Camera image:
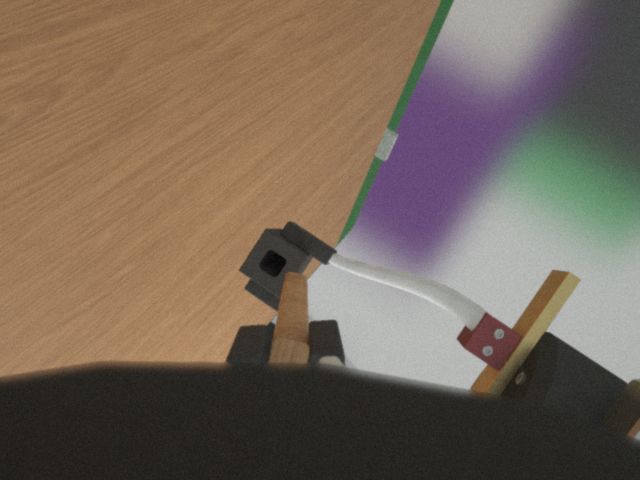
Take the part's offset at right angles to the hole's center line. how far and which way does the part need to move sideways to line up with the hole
10.3 mm left

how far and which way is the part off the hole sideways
10.3 mm right

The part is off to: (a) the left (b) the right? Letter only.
b

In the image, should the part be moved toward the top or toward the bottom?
Top

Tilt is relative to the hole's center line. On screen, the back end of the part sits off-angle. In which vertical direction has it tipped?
Down

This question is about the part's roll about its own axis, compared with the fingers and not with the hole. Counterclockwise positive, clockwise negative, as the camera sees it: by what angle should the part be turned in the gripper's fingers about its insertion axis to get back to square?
17°

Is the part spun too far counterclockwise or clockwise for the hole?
Counterclockwise

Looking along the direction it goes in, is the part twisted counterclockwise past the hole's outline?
Yes.

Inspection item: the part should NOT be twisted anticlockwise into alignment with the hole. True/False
True

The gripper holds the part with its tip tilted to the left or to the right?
The tip is tilted to the left.

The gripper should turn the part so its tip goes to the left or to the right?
So the tip goes to the right.
